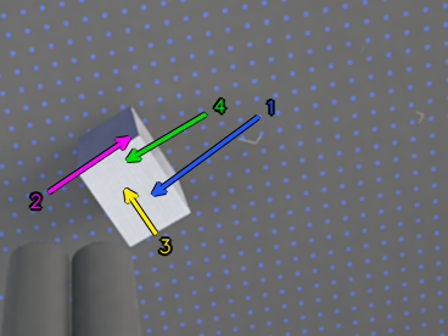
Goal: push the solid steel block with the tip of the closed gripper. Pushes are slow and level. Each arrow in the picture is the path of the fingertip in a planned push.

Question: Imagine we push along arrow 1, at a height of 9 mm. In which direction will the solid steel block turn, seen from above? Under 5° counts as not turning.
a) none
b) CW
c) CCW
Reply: b
